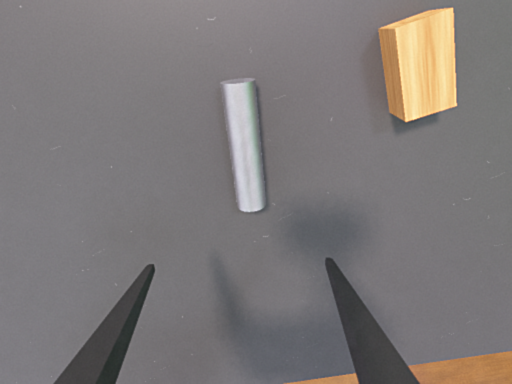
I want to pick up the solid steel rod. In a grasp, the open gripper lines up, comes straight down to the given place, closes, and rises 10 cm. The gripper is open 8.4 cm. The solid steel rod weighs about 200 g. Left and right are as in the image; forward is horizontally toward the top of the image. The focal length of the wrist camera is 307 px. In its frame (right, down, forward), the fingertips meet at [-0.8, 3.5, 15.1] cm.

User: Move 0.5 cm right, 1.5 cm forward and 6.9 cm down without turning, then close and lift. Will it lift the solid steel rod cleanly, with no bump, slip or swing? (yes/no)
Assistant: yes
